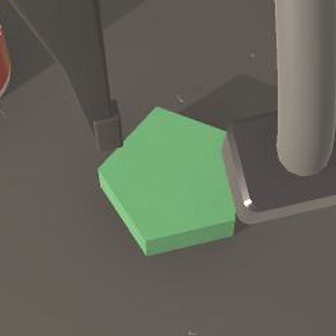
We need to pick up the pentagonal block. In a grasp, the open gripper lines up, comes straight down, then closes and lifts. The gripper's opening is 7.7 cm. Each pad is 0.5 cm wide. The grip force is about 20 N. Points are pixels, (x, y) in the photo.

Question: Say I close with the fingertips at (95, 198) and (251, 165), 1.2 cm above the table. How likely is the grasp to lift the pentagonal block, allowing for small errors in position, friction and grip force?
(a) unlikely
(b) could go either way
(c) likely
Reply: c
